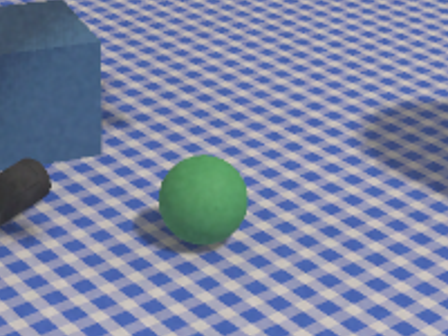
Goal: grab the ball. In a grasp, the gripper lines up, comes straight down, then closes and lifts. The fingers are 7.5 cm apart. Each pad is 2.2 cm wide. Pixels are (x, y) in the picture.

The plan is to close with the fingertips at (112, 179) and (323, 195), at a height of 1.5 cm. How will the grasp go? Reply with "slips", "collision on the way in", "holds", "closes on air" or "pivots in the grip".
holds
